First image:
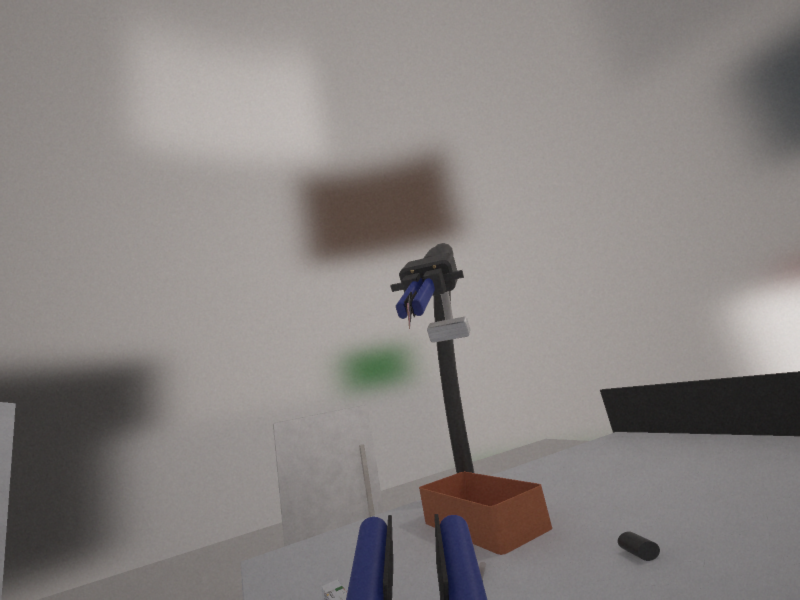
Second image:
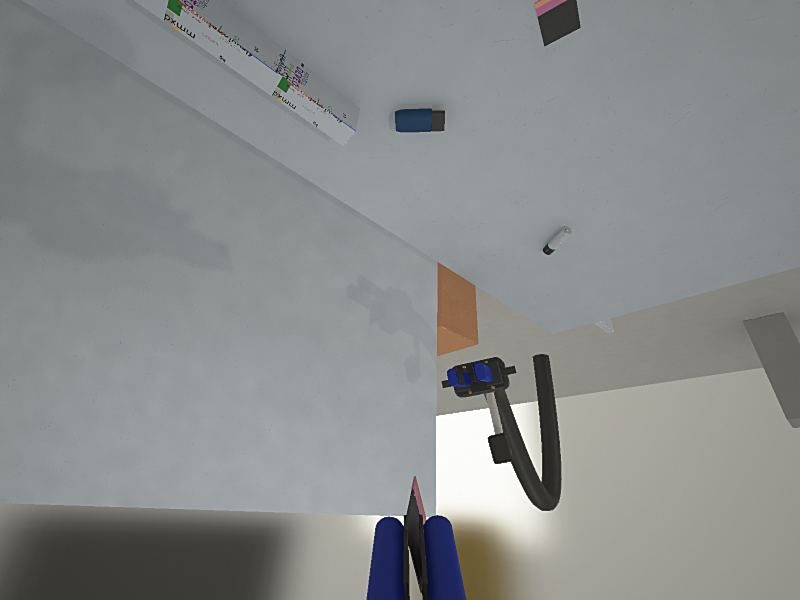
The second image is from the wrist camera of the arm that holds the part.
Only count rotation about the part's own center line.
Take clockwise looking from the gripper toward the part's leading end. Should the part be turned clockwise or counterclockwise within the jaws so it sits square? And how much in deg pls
Clockwise, 12 deg
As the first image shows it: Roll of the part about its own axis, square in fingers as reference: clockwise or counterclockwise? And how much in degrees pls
Clockwise, 12 deg
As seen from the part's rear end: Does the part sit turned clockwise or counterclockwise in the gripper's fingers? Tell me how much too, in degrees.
Counterclockwise, 12 deg
